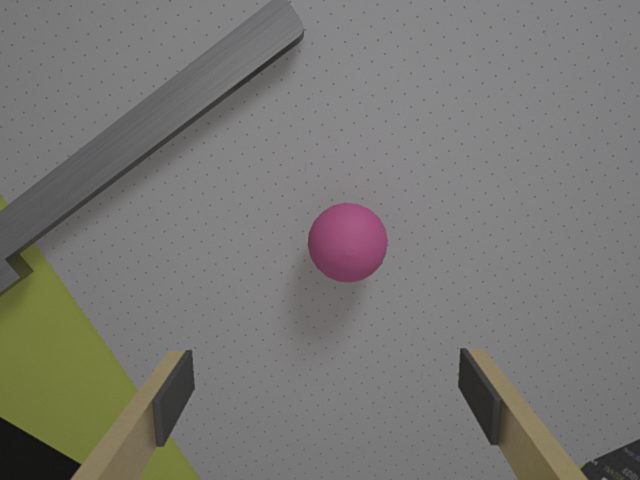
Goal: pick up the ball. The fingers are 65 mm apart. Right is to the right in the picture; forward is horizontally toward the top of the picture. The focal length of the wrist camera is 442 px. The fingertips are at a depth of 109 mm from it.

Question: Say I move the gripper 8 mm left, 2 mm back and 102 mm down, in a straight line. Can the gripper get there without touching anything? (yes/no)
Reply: yes
